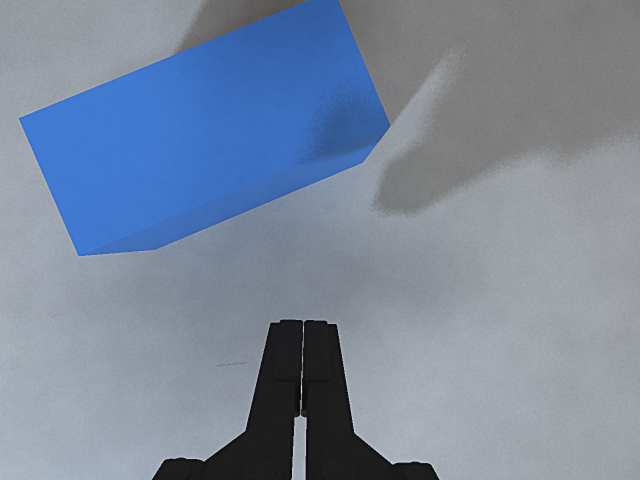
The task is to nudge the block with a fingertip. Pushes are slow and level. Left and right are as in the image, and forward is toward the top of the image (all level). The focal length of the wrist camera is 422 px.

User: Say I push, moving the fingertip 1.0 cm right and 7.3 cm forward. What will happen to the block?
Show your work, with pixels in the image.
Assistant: The push goes from (303, 338) to (336, 79).
In the image, it goes mostly up.
The center of mass is at (227, 145). Projected to the push's height, it's at (215, 131).
The push's line passes right of the center of mass.
Pushing up, right of the center of mass, turns it counterclockwise.
Answer: It slides, and turns counterclockwise by about 30° (seen from above).

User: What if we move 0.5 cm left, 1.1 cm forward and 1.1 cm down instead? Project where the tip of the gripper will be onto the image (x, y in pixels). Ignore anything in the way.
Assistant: (286, 293)

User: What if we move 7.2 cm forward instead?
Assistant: (303, 82)

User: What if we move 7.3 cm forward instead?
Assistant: (303, 80)

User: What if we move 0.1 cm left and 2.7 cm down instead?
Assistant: (301, 319)
